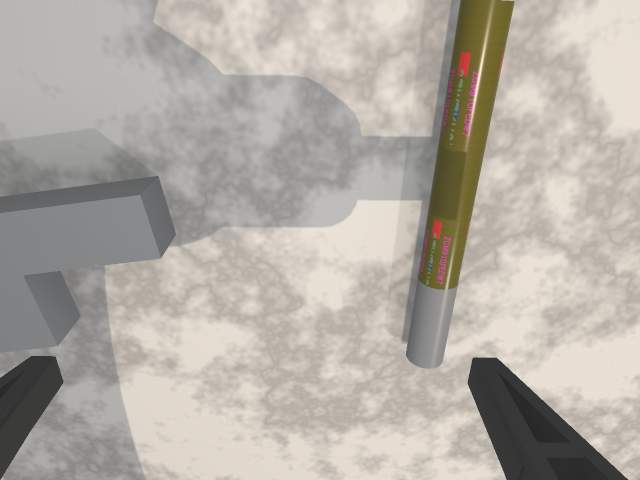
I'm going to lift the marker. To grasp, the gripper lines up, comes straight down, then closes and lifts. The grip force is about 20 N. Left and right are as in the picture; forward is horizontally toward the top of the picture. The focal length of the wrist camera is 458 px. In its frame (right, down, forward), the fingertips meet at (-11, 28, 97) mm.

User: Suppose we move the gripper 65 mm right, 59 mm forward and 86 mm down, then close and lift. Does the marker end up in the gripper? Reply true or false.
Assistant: true

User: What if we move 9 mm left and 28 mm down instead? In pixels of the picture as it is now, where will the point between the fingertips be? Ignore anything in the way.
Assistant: (243, 295)

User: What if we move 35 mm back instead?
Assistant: (273, 479)

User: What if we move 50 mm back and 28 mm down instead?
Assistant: (283, 428)

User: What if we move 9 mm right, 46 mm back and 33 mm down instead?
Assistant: (311, 406)

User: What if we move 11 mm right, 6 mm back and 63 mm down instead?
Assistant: (317, 254)

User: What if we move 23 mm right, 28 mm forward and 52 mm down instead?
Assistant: (357, 166)

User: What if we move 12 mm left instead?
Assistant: (208, 370)

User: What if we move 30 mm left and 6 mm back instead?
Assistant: (129, 390)
